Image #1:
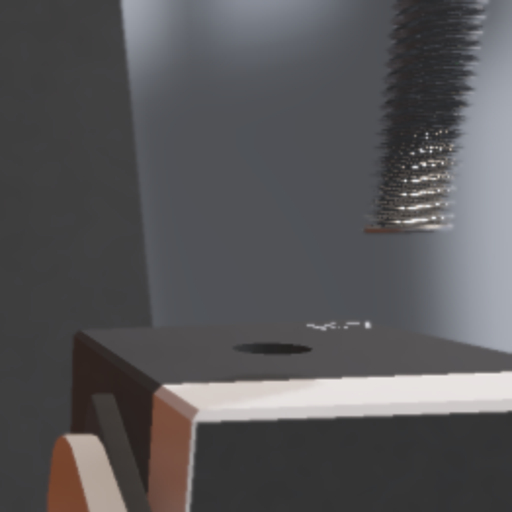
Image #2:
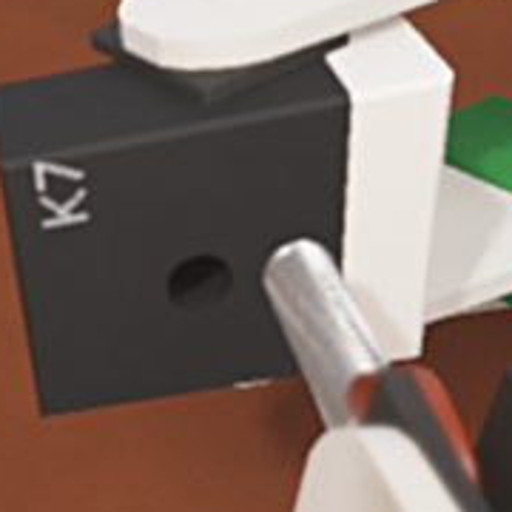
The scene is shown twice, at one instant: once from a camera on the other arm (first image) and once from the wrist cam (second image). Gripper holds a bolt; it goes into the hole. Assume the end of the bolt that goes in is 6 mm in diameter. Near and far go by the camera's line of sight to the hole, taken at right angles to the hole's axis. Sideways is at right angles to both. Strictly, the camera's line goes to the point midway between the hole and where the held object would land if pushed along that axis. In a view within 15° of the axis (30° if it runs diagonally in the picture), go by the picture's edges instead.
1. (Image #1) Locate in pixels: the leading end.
(406, 232)
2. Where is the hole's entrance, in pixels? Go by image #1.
(271, 348)
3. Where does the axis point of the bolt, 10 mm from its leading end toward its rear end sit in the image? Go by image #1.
(427, 88)
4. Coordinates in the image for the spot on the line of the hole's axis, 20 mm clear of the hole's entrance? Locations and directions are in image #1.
(296, 104)
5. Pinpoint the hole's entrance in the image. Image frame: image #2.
(199, 283)
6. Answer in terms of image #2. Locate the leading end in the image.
(297, 270)
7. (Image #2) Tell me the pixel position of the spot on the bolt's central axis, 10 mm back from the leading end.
(328, 335)
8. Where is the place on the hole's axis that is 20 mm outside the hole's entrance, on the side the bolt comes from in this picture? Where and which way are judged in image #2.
(244, 409)
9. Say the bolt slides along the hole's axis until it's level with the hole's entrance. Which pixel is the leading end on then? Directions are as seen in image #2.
(270, 215)
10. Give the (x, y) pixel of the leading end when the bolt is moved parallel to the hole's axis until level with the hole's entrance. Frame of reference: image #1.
(387, 358)
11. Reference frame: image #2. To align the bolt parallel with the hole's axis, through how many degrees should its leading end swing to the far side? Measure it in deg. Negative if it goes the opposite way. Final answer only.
0
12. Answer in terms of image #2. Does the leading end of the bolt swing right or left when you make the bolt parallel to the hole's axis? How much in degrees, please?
0°
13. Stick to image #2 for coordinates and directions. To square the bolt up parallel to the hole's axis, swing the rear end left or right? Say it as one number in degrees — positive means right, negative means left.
0
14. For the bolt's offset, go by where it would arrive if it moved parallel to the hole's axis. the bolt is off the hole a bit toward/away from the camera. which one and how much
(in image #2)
toward, 4 mm
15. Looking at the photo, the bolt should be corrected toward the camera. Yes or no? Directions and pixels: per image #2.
No
